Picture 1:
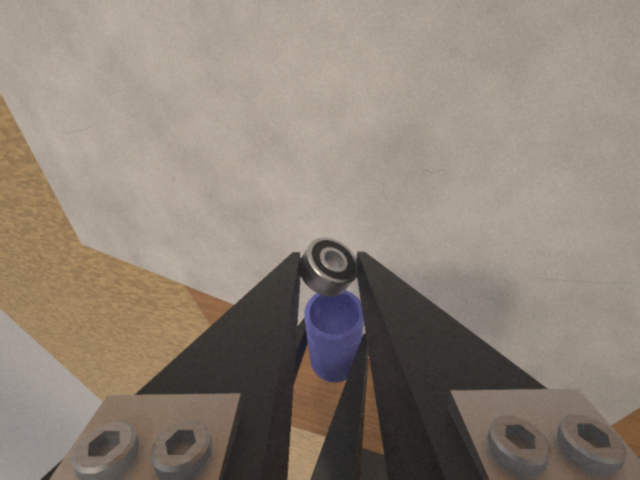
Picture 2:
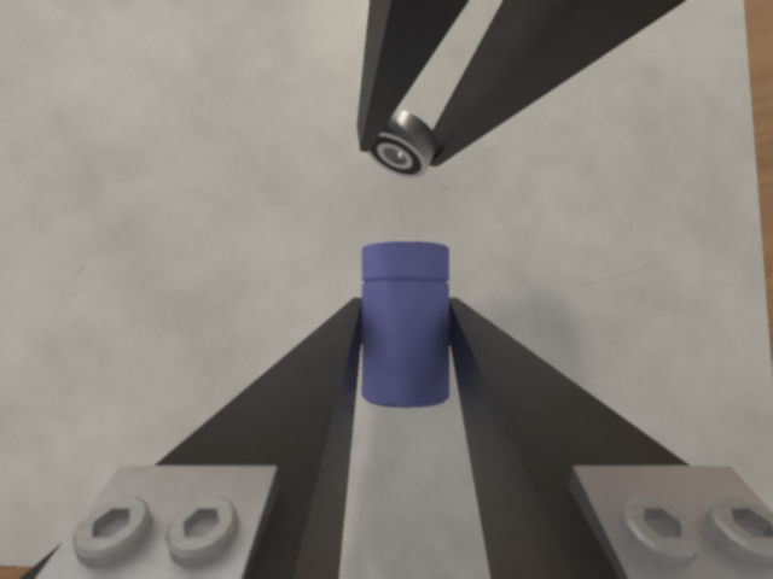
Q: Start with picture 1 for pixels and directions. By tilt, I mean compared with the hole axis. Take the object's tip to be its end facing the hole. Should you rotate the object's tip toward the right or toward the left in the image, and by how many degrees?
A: Toward the right, 27°

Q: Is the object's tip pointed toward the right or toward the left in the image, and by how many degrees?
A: Toward the left, 27°

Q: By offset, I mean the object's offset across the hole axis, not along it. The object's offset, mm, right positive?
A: -3.4 mm

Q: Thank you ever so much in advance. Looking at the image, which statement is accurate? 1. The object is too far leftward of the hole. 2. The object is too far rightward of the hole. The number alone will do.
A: 1
